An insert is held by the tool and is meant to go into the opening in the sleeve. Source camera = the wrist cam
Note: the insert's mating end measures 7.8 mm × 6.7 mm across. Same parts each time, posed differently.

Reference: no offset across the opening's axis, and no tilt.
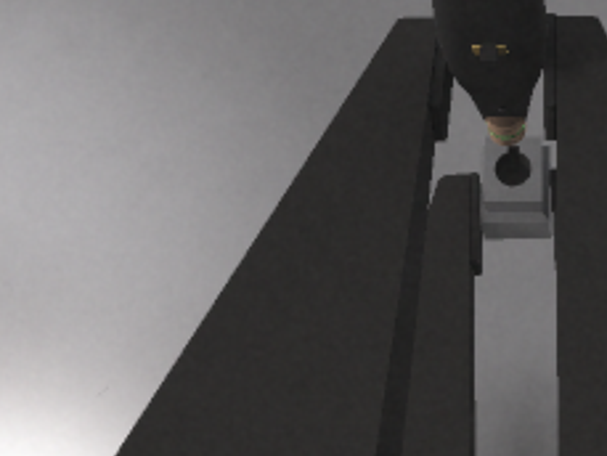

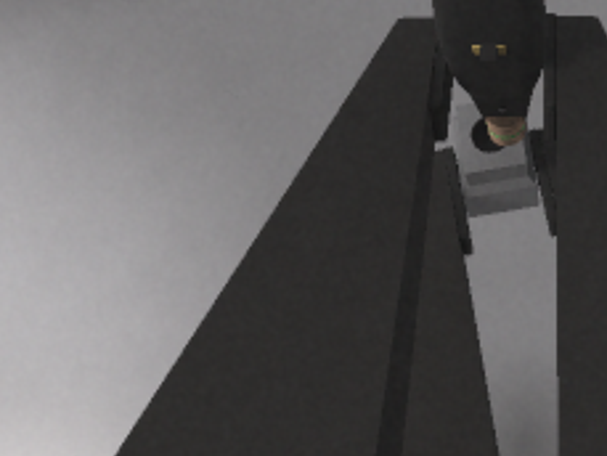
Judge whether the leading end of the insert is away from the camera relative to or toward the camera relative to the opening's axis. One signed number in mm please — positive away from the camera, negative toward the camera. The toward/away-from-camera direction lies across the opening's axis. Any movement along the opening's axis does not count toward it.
-2

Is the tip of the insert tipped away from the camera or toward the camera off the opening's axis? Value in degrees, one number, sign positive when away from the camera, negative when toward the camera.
0

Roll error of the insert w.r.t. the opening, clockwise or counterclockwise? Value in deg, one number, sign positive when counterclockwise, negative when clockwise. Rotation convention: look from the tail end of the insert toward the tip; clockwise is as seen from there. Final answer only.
-9

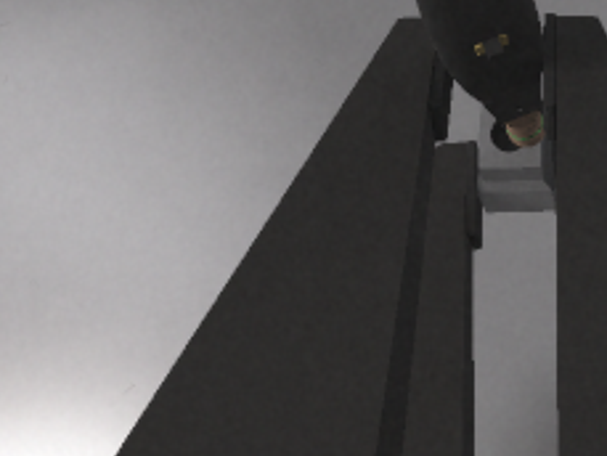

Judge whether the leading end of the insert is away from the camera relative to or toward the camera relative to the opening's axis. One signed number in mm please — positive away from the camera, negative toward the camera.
-3

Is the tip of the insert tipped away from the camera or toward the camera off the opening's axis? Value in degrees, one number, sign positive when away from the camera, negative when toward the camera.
-1

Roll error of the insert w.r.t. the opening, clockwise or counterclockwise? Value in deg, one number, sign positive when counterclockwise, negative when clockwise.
20
